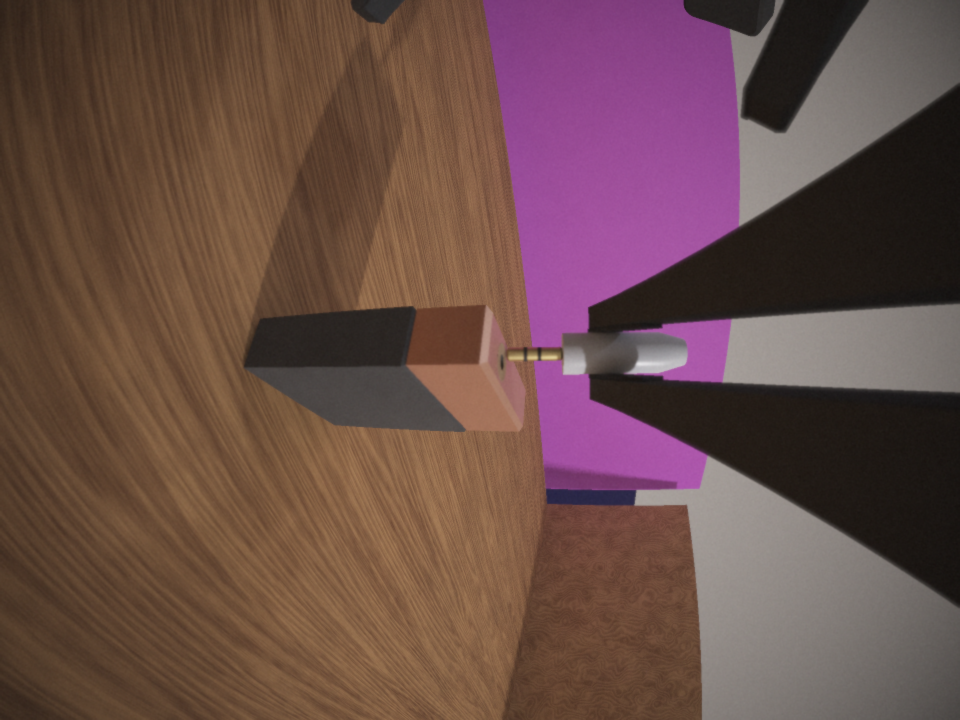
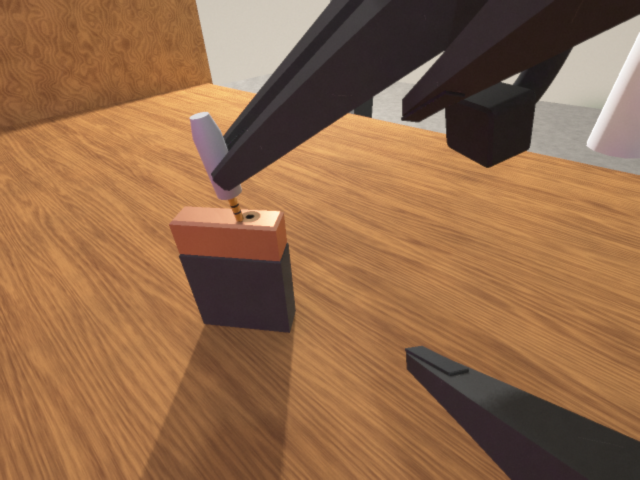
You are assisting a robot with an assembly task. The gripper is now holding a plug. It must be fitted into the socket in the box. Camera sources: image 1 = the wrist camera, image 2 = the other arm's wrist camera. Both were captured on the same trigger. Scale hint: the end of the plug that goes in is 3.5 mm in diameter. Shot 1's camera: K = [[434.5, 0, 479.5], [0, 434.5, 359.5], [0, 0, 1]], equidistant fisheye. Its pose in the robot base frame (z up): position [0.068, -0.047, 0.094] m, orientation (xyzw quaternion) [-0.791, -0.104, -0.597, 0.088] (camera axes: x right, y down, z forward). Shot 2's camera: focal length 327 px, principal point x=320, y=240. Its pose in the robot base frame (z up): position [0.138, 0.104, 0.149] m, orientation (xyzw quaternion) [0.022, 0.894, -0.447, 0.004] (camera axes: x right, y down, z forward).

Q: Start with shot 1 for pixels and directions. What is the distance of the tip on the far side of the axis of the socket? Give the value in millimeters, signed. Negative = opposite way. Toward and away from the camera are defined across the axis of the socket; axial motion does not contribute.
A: +4

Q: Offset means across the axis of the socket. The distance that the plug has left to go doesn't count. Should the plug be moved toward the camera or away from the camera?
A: toward the camera

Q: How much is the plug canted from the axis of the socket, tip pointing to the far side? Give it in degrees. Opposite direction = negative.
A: -8

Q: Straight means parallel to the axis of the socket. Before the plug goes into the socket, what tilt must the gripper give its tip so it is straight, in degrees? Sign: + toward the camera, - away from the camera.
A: -8°

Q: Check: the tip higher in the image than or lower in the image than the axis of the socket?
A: higher

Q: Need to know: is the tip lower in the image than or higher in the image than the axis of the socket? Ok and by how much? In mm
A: higher, 2 mm
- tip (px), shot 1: x=506, y=354
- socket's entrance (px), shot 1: x=501, y=362
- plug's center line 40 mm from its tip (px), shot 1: x=662, y=352
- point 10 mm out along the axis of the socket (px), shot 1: x=542, y=361
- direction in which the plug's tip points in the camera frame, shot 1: [-0.99, 0.01, 0.13]
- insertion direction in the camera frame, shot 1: [-0.96, 0.01, 0.27]
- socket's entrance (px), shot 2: x=250, y=216
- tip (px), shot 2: x=240, y=220
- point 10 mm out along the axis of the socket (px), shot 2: x=246, y=197
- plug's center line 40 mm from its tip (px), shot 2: x=205, y=131
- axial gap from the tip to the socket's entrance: 0 mm
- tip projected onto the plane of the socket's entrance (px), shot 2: x=240, y=220
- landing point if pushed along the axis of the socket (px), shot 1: x=505, y=354

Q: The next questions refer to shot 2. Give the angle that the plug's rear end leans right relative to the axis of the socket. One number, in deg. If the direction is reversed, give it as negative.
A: -8
